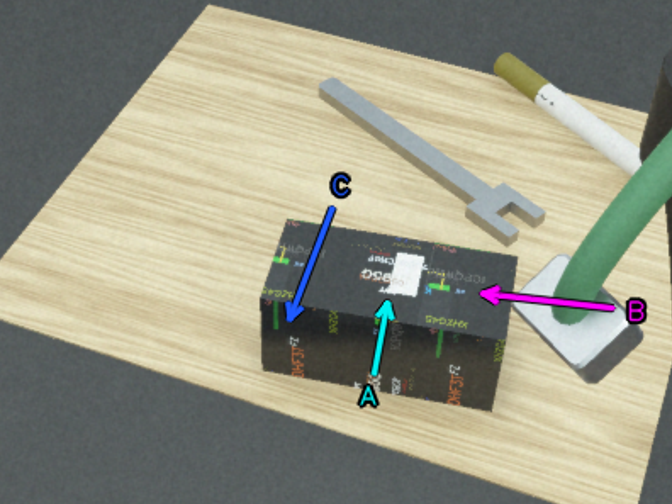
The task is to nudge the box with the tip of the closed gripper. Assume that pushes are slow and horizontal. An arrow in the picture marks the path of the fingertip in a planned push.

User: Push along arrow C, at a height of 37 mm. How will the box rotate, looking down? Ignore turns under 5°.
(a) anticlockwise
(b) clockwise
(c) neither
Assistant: a
